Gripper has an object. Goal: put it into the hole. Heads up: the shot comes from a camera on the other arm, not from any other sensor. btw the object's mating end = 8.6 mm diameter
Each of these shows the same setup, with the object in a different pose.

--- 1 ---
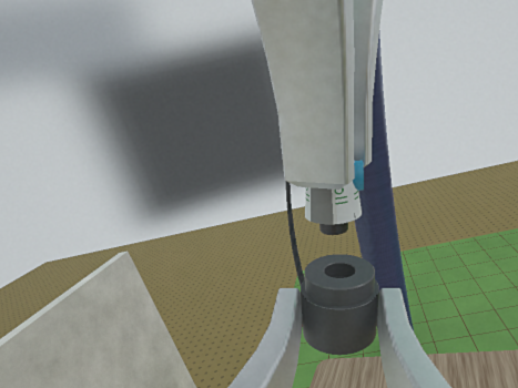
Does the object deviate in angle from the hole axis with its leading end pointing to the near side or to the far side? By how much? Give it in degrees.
Near side, 0.6 degrees
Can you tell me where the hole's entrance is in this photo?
[339, 269]

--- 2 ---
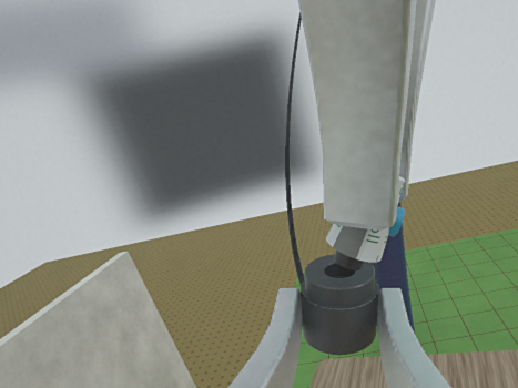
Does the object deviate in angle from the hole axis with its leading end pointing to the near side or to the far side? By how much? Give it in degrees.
Near side, 5.7 degrees
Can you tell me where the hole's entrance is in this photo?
[339, 269]

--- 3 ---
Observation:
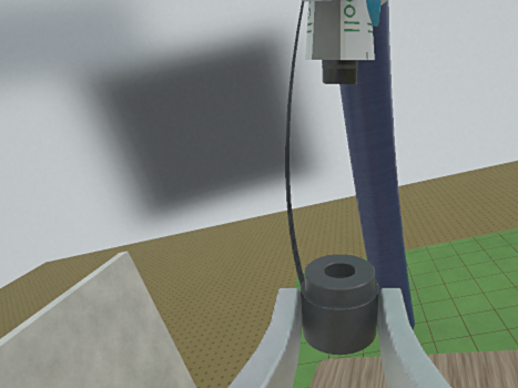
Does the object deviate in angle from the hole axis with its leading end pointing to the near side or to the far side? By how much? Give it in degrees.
0.0 degrees
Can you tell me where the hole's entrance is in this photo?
[339, 269]

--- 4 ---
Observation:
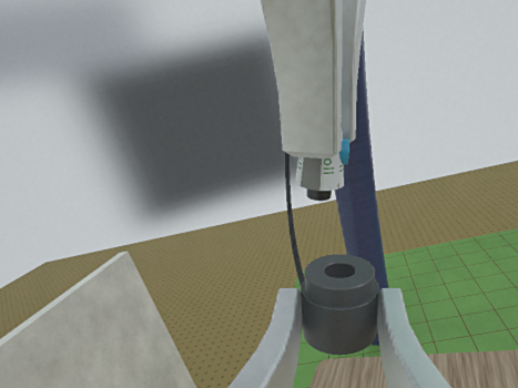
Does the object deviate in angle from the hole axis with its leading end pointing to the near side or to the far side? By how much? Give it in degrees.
Far side, 1.2 degrees
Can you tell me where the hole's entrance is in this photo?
[339, 269]

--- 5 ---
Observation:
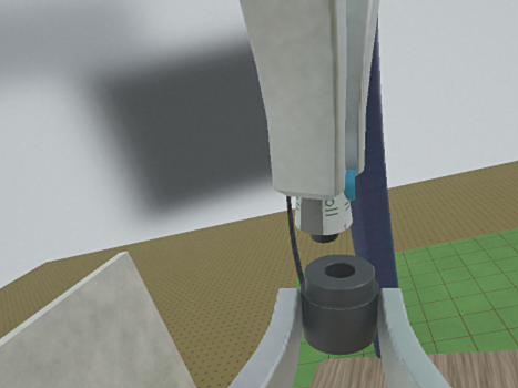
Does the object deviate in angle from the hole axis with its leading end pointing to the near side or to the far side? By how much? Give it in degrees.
Far side, 5.9 degrees
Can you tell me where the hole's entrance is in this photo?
[339, 269]

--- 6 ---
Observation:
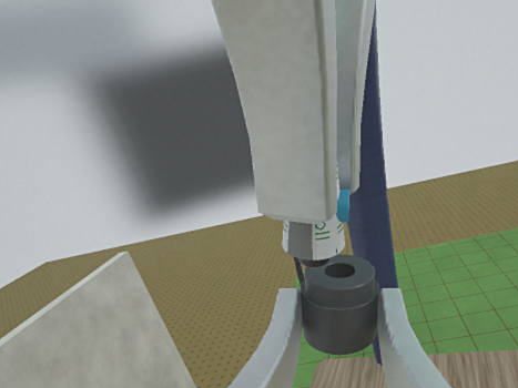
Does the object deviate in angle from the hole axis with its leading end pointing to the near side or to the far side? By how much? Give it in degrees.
Far side, 5.8 degrees
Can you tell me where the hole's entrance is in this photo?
[339, 269]

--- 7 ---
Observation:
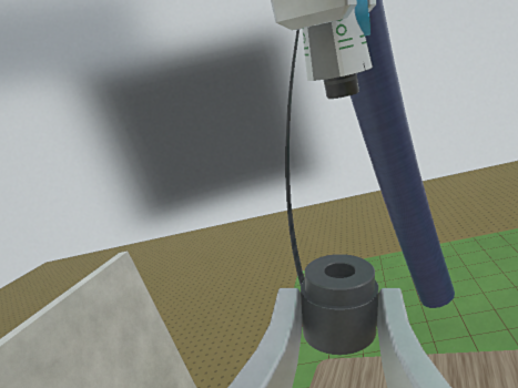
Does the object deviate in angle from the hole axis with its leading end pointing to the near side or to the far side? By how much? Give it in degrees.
Far side, 3.3 degrees
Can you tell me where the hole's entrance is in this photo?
[339, 269]

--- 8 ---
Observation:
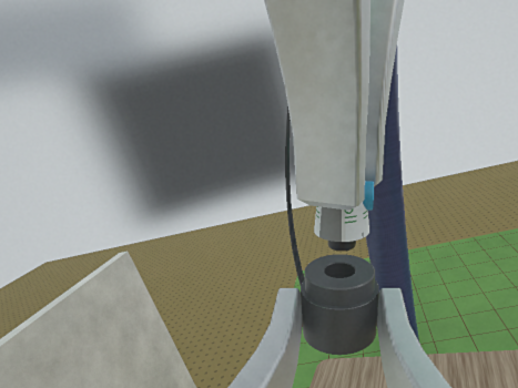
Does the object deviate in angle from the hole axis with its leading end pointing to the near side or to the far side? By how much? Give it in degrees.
0.0 degrees
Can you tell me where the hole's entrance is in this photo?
[339, 269]
